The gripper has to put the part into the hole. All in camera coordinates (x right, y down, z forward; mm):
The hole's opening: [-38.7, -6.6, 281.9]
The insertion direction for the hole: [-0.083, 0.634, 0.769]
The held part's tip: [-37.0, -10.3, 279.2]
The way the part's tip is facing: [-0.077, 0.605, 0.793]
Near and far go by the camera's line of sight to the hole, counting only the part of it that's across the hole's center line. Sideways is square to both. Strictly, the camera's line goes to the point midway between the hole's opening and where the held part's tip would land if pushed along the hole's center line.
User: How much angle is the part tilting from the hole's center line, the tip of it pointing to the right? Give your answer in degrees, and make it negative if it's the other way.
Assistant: +1
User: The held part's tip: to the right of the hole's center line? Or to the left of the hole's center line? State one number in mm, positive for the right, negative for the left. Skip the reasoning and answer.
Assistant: +1.4
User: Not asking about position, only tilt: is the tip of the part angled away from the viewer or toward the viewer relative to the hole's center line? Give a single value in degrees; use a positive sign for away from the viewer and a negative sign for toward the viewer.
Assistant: +2
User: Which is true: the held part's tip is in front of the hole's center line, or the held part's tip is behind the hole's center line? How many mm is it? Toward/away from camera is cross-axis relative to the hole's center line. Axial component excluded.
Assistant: 1.0 mm behind
